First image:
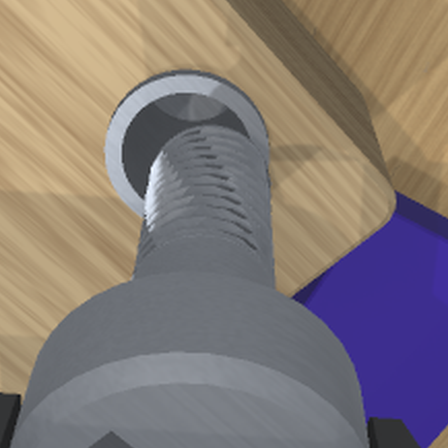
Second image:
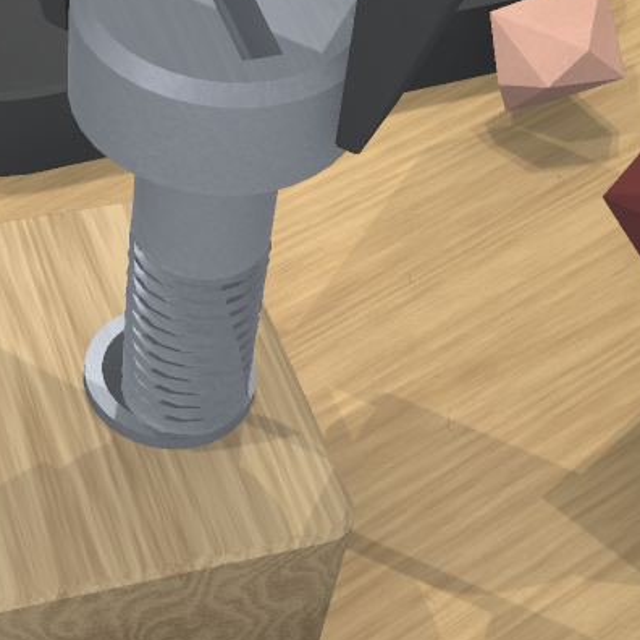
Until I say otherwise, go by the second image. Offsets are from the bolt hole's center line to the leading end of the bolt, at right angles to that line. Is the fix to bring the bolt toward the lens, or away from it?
Away from the lens, 4.4 mm.
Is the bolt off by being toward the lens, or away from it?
Toward the lens, 4.4 mm.
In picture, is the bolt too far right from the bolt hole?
Yes
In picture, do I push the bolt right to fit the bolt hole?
No
